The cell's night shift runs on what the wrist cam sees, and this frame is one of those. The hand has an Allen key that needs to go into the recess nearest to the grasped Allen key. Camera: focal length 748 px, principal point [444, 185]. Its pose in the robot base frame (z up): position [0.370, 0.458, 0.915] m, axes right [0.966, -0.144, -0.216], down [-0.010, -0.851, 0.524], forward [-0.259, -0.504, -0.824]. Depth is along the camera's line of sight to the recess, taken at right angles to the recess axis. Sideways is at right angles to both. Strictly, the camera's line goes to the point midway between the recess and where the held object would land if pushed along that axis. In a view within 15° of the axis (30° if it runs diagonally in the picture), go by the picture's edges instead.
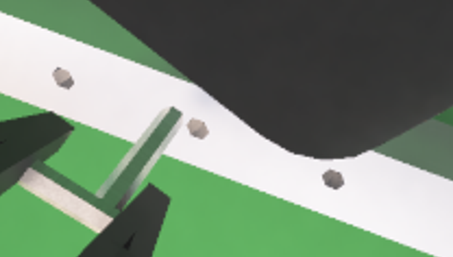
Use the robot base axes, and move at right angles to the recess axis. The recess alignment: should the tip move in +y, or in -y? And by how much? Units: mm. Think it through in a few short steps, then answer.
Move down in the image ≈ 4.9 mm, along [0.54, -0.84, 0.00]
Move away from the camera ≈ 5.0 mm, along [-0.84, -0.54, 0.00]
y: 4.9 × -0.84 + 5.0 × -0.54 = -6.8 mm
Answer: -y, 6.8 mm
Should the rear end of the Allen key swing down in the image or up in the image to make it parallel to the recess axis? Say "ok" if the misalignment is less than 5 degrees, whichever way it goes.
Up
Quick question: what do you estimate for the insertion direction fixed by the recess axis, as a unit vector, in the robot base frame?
[0.00, 0.00, -1.00]
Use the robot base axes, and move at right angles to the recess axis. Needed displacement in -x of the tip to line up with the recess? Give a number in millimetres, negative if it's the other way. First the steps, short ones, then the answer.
Move down in the image ≈ 4.9 mm, along [0.54, -0.84, 0.00]
Move away from the camera ≈ 5.0 mm, along [-0.84, -0.54, 0.00]
x: 4.9 × 0.54 + 5.0 × -0.84 = -1.6 mm
Answer: 1.6
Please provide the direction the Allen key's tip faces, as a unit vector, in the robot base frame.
[-0.18, 0.03, -0.98]
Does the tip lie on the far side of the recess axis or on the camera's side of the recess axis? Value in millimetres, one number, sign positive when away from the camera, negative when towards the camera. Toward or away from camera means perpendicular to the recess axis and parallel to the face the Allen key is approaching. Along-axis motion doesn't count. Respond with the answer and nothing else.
-5.0
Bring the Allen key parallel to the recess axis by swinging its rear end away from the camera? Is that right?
Yes
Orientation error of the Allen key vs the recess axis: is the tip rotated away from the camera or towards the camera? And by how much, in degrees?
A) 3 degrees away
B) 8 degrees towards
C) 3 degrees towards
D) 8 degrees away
D
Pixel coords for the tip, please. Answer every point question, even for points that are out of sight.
[173, 115]
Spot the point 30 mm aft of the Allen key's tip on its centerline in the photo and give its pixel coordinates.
[107, 203]
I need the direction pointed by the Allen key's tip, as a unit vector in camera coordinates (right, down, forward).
[0.04, -0.54, 0.84]
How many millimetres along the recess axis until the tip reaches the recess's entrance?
8.0 mm
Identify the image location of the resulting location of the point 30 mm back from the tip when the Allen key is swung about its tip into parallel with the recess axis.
[75, 200]
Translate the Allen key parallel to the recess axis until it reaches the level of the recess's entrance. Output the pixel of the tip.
[193, 98]
